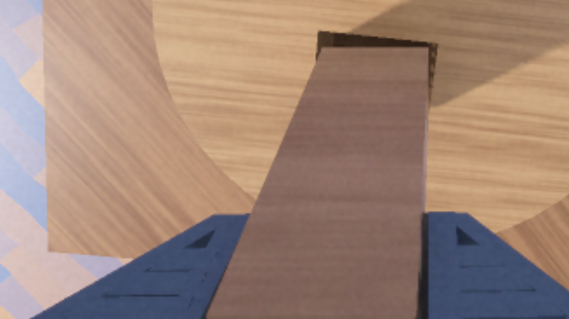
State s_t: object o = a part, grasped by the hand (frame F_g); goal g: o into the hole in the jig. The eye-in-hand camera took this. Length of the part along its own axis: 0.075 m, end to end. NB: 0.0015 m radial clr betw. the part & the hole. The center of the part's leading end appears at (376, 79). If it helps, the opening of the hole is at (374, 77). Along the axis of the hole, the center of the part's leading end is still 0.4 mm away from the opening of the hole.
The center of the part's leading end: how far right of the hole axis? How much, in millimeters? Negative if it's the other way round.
1
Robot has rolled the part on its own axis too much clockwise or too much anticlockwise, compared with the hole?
anticlockwise
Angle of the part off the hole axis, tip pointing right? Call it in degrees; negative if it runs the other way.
1
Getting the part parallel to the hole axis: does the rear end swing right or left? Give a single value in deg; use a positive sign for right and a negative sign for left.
1
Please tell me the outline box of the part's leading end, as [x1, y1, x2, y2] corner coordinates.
[327, 50, 424, 109]
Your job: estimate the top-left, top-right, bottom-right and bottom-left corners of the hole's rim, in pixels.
(318, 30), (438, 43), (427, 122), (311, 110)
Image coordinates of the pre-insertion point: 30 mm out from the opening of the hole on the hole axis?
(361, 152)
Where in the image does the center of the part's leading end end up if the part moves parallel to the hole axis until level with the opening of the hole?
(376, 79)
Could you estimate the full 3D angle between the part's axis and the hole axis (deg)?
1
